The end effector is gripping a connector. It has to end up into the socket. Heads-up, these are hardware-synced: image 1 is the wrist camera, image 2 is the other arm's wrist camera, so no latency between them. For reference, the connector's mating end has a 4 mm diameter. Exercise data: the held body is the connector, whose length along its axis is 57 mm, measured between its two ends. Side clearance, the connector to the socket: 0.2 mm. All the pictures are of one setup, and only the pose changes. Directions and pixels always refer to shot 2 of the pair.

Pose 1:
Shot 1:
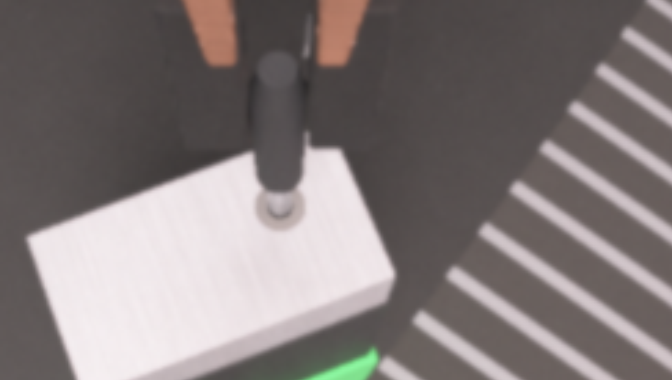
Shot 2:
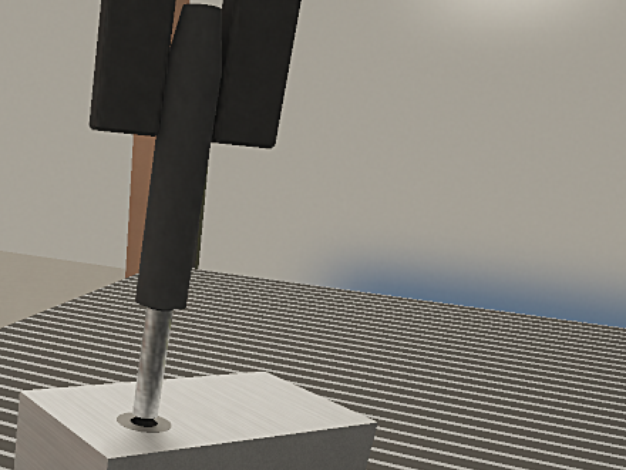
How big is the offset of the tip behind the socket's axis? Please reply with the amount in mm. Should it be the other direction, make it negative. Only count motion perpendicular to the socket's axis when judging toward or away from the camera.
0.0
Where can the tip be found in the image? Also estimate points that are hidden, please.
[144, 417]
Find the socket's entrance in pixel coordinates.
[144, 422]
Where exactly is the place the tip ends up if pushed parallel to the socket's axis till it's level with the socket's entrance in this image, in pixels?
[144, 422]

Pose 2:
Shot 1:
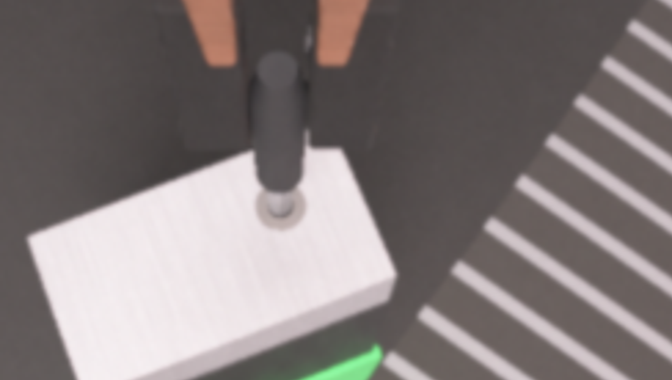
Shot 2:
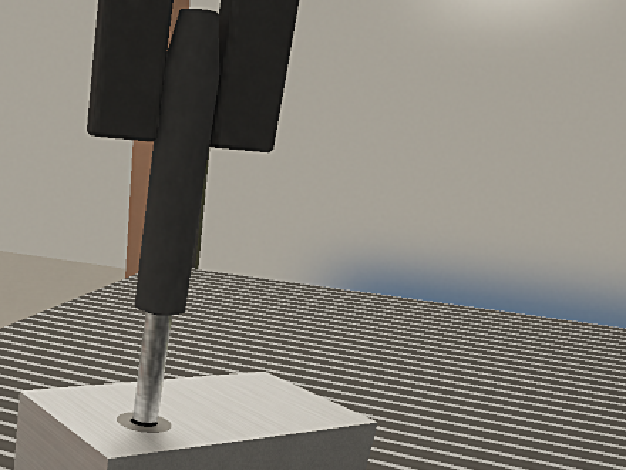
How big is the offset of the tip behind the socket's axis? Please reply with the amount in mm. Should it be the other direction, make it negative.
0.0
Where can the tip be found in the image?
[144, 421]
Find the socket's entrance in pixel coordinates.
[144, 422]
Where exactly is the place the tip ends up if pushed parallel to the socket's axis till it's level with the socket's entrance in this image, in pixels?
[144, 422]

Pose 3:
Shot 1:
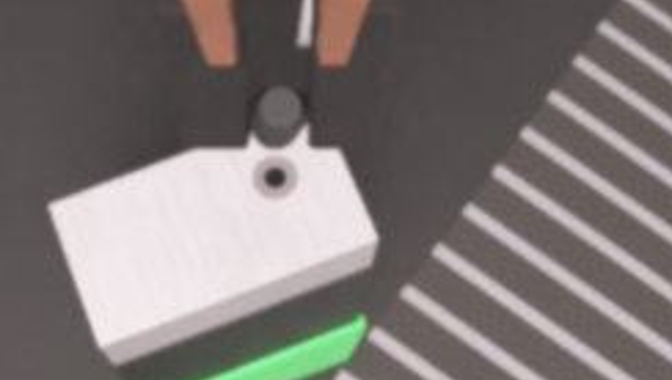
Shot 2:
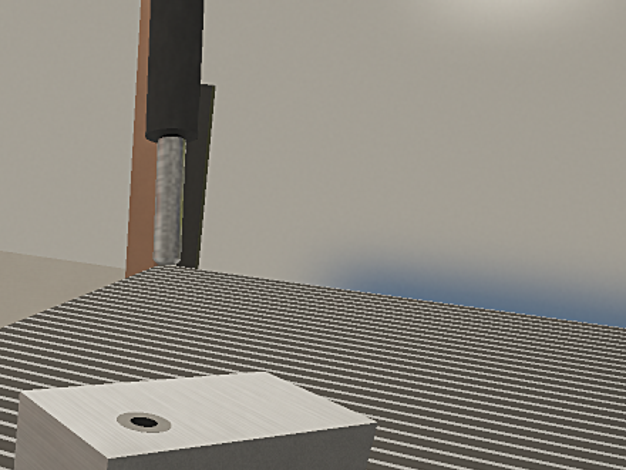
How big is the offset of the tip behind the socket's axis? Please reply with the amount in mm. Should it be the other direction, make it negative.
0.0
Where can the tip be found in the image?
[166, 263]
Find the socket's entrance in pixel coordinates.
[144, 422]
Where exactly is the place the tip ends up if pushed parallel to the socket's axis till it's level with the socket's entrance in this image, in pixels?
[144, 422]

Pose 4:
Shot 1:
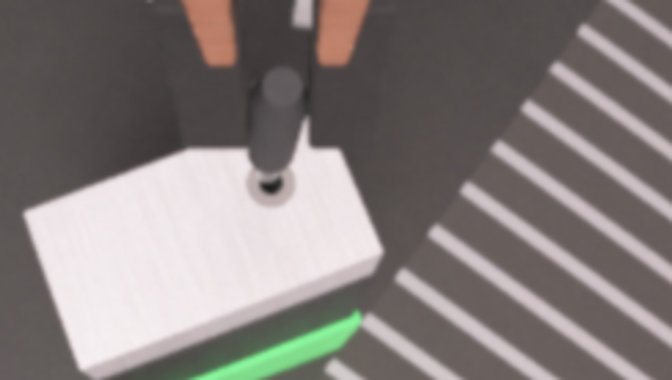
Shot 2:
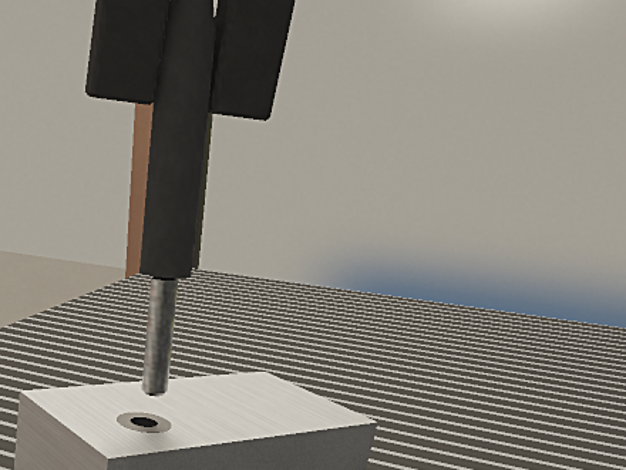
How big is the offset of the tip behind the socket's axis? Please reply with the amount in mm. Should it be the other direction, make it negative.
-0.6
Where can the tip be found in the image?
[154, 394]
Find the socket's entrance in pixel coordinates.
[144, 422]
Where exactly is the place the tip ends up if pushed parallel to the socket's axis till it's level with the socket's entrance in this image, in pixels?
[149, 424]
